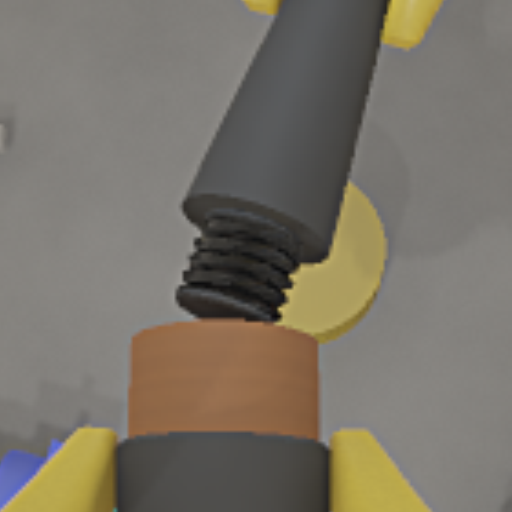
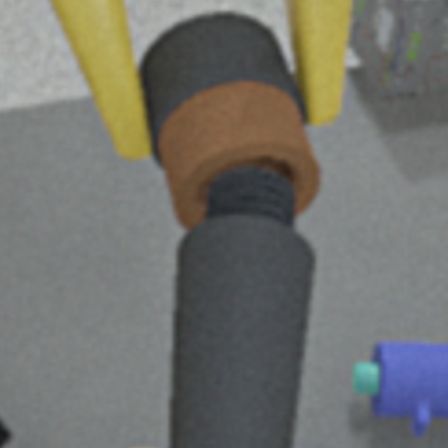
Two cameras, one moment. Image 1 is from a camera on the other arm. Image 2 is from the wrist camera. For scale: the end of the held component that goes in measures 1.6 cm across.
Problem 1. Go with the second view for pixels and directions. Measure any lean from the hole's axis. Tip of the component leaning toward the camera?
No
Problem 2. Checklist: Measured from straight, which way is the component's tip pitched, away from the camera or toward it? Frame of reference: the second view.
The tip is pitched 4.8° away from the camera.
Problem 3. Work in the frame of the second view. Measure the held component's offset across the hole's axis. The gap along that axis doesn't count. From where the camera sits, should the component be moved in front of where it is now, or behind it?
behind
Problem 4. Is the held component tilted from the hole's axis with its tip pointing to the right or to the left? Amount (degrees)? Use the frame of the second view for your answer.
right, 17.1 deg
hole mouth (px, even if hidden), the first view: (224, 345)
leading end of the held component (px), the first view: (224, 317)
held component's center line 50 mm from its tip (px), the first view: (327, 33)
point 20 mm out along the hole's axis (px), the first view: (227, 217)
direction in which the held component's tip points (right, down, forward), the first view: [-0.30, 0.93, -0.23]
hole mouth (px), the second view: (248, 194)
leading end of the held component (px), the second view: (251, 195)
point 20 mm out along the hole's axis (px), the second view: (276, 286)
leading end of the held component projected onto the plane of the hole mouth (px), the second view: (247, 181)
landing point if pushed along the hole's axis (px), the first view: (224, 338)
